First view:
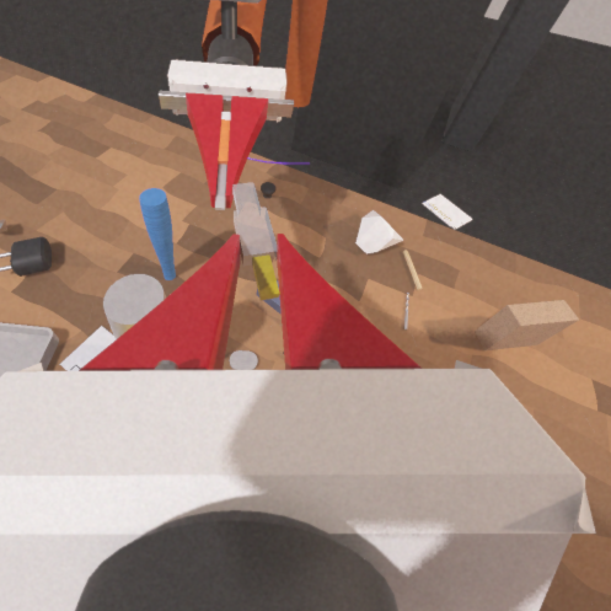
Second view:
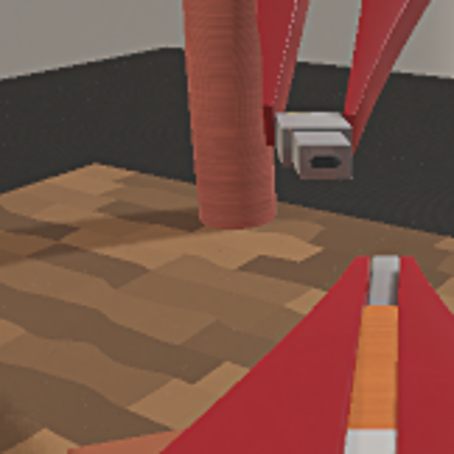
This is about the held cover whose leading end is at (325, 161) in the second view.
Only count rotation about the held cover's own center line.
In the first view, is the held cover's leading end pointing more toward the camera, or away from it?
away

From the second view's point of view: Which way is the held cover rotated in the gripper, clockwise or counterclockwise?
counterclockwise

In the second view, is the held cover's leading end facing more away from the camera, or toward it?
toward

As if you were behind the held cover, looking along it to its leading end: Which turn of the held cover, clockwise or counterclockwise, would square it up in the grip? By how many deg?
counterclockwise, 5°
